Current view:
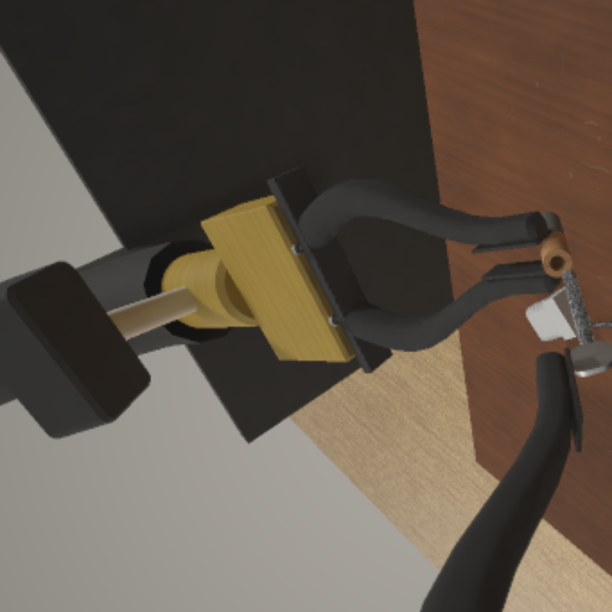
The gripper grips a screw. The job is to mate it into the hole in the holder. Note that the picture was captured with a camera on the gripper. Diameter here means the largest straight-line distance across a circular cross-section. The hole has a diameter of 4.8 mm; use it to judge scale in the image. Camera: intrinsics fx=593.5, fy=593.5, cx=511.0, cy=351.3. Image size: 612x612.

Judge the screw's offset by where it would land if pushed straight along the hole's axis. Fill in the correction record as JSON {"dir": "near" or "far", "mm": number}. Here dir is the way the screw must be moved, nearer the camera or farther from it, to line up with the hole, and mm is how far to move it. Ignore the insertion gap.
{"dir": "near", "mm": 1.6}
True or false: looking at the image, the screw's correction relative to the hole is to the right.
False
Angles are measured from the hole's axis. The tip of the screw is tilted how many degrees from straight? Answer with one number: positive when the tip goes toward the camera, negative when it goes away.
+23°
